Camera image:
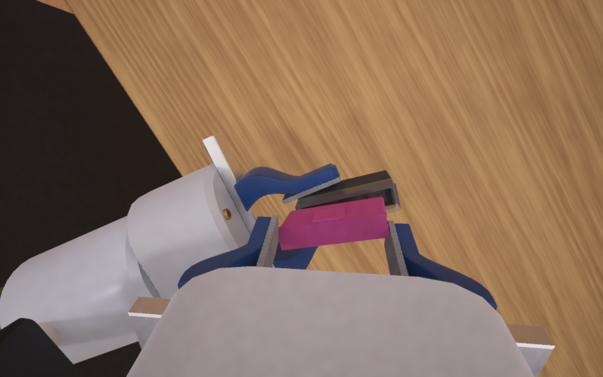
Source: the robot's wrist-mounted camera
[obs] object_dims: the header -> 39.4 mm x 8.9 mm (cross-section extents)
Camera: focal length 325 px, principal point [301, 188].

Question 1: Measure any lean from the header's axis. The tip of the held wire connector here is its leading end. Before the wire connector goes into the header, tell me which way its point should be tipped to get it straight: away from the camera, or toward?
Away
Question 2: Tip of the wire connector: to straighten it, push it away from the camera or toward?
Away
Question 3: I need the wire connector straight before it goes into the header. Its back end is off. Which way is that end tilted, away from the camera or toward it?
Away from the camera.
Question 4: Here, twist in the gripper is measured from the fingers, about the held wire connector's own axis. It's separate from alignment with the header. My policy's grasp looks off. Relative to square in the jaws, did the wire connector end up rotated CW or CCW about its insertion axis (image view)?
CCW
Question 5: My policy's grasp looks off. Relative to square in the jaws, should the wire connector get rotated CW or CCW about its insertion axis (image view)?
CW
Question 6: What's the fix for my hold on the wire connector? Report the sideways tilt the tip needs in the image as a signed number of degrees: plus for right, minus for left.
-8°
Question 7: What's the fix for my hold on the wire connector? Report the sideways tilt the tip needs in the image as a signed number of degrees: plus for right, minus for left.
-8°
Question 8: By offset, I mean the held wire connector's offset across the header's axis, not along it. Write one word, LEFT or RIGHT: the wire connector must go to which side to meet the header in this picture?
RIGHT
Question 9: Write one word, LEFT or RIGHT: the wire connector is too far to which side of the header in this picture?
LEFT
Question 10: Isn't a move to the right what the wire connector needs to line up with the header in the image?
Yes
